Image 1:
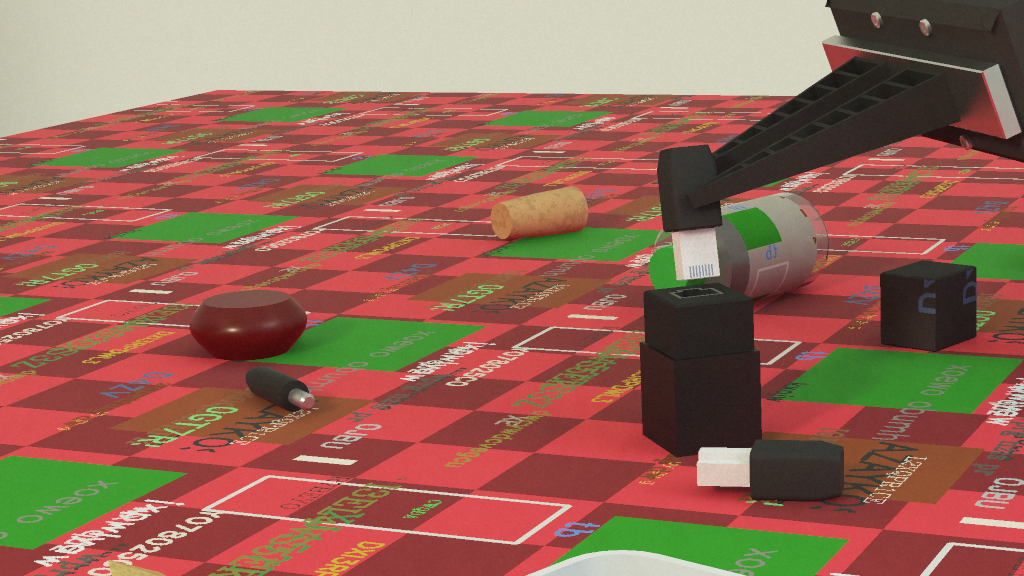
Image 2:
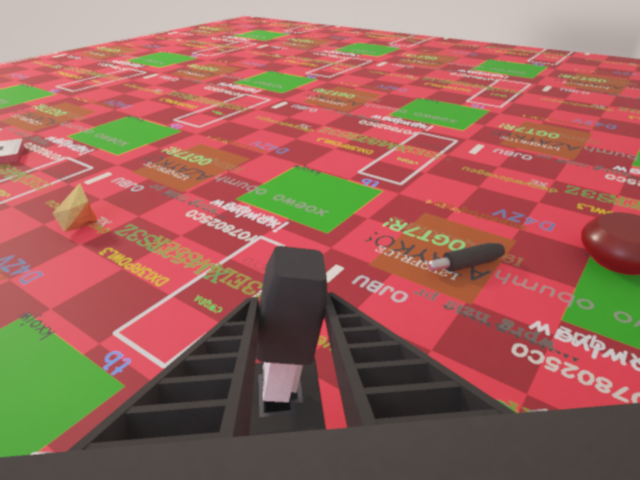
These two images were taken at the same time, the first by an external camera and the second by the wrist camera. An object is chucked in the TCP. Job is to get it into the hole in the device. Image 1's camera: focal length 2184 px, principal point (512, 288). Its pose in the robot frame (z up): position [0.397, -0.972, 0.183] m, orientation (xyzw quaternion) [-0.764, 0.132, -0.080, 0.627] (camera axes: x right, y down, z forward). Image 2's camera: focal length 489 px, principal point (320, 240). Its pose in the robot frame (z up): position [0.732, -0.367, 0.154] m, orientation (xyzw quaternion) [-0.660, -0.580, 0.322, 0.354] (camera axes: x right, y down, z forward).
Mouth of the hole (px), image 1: (696, 293)
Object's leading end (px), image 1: (698, 278)
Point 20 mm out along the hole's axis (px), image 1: (694, 228)
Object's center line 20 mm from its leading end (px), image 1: (691, 212)
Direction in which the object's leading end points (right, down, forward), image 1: [0.11, 0.99, 0.01]
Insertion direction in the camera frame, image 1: [0.04, 0.98, 0.20]
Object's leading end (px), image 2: (275, 384)
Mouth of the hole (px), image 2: (276, 393)
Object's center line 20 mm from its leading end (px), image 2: (286, 328)
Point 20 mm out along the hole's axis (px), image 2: (271, 340)
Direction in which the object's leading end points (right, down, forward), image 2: [-0.19, 0.84, 0.51]
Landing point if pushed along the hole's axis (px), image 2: (276, 395)
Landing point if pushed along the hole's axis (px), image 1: (698, 293)

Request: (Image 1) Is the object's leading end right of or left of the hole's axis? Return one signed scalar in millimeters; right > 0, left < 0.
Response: 0.7

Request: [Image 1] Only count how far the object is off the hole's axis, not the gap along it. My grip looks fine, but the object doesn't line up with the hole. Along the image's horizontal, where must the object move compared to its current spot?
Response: To the left of it.

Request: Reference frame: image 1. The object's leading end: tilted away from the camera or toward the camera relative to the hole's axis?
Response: Toward

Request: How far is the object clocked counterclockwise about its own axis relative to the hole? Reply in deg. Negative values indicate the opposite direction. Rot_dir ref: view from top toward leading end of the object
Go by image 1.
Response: -2

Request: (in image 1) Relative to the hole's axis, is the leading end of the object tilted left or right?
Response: Right

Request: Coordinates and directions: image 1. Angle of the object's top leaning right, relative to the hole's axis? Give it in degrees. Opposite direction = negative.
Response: -5
